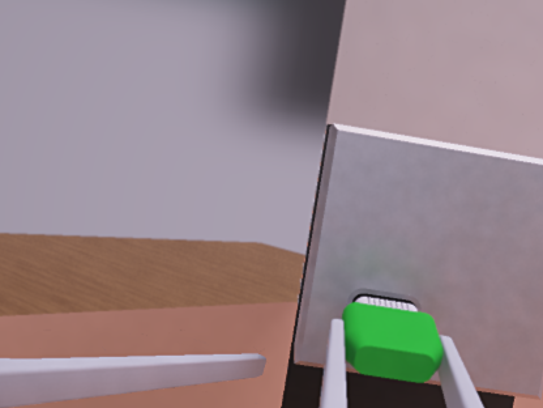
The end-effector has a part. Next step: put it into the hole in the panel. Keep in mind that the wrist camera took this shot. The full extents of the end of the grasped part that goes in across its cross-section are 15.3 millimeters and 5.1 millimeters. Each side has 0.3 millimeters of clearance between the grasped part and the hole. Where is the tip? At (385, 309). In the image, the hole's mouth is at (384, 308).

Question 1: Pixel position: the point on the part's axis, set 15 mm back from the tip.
(389, 336)

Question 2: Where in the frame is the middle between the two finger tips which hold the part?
(388, 338)

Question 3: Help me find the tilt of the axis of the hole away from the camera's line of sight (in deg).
12.8

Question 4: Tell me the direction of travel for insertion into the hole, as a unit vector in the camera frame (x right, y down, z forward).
[-0.06, -0.10, 0.99]

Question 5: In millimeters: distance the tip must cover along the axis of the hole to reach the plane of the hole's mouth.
Can't tell exactly when looking along the axis: roughly 0 to 19 mm. A side view would help.

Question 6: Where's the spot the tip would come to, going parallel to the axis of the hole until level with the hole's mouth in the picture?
(384, 308)

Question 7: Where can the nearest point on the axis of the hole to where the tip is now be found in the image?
(385, 309)

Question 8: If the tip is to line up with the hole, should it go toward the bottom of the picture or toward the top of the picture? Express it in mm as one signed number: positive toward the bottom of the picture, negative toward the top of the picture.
0.0

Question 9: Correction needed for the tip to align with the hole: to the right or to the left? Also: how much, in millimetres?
0.1 mm left

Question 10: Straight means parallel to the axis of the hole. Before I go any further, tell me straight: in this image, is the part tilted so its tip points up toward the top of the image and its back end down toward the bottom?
Yes

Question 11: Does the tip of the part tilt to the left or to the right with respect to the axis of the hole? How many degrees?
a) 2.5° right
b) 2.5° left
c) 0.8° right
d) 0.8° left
a

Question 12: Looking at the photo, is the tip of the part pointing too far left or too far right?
It's pointing too far right.
